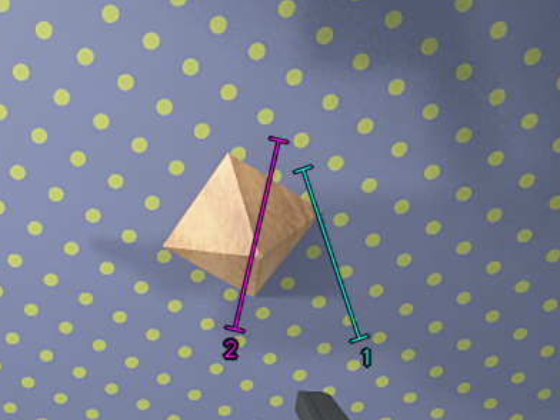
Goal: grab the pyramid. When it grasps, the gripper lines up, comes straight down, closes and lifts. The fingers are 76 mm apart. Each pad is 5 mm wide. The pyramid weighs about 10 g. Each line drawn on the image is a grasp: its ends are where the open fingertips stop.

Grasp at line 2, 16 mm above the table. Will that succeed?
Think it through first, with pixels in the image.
Open fingertips: (234, 329) and (278, 140)
Way in: clear.
The fingers overlap it by 8 mm from their tips.
They meet a corner or a slope.
That's too steep for friction to hold.
Answer: No
